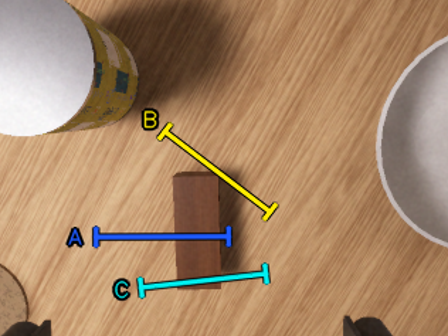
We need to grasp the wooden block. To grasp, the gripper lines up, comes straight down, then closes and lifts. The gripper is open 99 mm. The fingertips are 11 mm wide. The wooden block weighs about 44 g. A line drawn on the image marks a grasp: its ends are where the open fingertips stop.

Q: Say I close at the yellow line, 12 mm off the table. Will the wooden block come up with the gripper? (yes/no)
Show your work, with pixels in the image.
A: Open fingertips: (164, 131) and (270, 211)
Way in: clear.
The fingers overlap it by 15 mm from their tips.
They meet a corner or a slope.
That's too steep for friction to hold.
Answer: no
